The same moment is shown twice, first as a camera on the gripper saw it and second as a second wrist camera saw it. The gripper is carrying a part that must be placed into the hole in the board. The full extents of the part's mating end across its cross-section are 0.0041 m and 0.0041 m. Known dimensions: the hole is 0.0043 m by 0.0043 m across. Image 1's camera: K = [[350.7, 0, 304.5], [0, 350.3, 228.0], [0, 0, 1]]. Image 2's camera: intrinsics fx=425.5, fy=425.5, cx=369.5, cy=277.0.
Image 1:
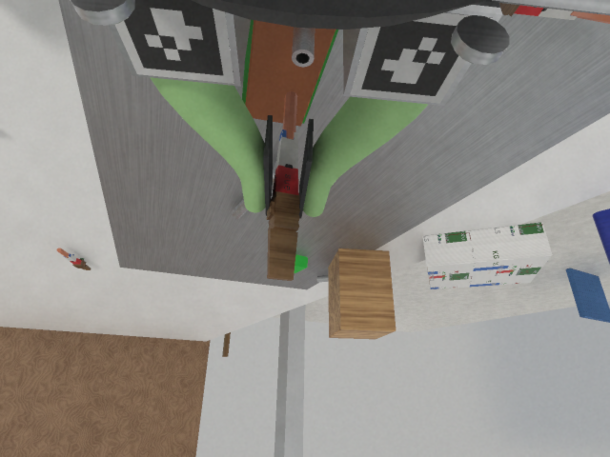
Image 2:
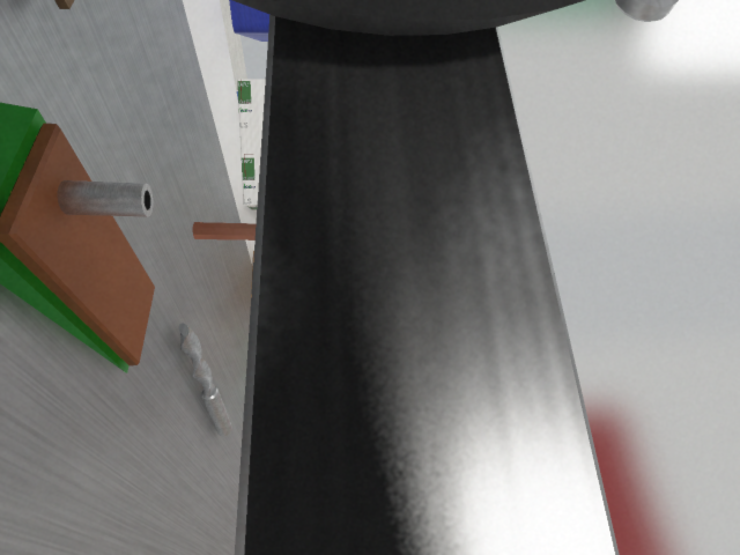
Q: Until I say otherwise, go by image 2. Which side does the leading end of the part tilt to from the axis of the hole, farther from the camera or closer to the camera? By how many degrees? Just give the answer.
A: 0°

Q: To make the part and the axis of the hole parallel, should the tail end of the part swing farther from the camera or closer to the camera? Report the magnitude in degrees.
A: 0°

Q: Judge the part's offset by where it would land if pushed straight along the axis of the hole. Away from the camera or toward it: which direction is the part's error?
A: Away from the camera.

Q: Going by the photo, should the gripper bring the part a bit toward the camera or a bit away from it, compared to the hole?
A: A bit toward the camera, 5.5 mm.

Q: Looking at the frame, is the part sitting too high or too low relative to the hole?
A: Too low

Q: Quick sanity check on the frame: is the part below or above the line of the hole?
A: Below

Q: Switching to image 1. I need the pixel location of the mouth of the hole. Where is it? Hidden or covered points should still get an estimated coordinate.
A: [302, 58]

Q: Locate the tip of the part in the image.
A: [291, 95]

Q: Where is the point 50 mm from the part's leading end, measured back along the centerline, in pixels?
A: [282, 233]

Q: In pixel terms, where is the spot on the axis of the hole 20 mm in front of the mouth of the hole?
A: [300, 108]

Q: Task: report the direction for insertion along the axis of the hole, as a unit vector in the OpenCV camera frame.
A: [0.04, -0.94, 0.33]

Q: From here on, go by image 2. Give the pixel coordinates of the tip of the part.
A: [194, 230]

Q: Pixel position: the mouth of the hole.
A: [147, 200]

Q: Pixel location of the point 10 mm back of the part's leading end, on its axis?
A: [237, 231]

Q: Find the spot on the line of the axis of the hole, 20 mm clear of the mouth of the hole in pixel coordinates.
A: [240, 203]

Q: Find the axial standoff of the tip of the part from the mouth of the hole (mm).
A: 8.5 mm

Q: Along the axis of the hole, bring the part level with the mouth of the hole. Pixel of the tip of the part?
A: [156, 229]

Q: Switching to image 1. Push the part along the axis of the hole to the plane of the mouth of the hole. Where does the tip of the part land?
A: [292, 75]

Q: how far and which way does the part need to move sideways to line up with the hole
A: 3.2 mm right

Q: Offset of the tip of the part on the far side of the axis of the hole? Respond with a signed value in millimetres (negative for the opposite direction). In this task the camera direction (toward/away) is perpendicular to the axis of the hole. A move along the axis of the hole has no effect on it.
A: +8.0
